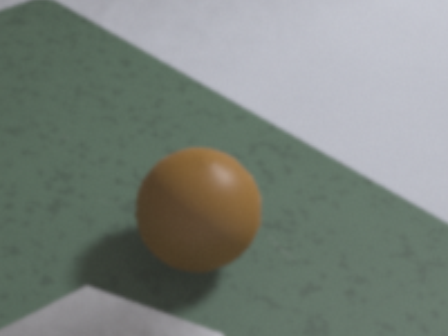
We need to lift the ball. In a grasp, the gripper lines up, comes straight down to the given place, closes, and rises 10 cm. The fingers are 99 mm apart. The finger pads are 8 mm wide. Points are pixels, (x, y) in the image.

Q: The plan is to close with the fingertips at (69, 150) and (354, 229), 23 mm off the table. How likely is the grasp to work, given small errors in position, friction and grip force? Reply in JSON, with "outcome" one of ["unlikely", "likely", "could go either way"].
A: {"outcome": "could go either way"}
